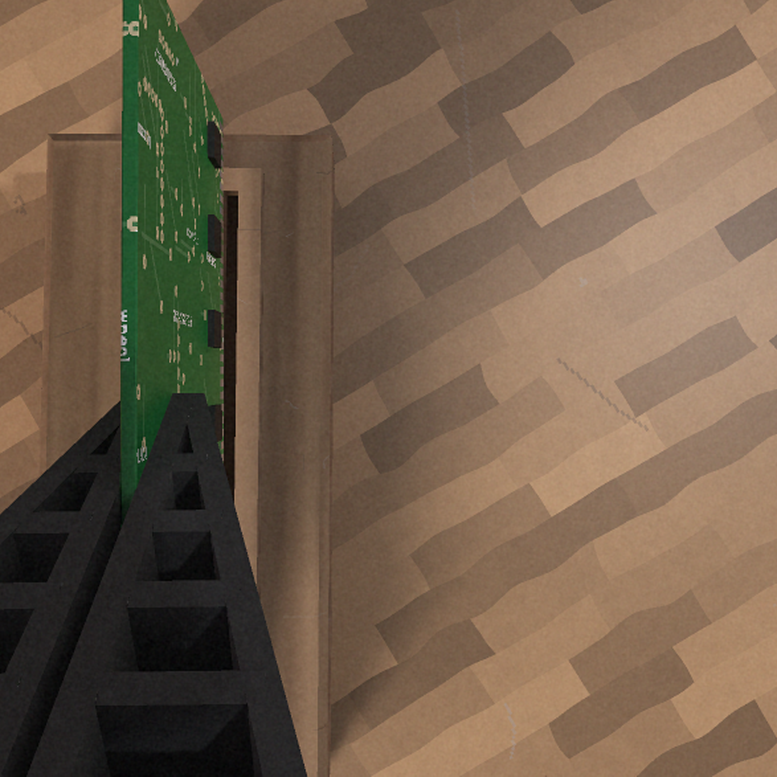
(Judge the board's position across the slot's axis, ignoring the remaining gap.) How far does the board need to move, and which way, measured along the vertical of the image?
11.4 mm toward the bottom
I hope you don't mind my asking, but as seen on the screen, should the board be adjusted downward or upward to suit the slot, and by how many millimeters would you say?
Downward, 11.4 mm
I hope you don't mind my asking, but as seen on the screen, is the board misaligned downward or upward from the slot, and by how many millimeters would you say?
Upward, 11.4 mm
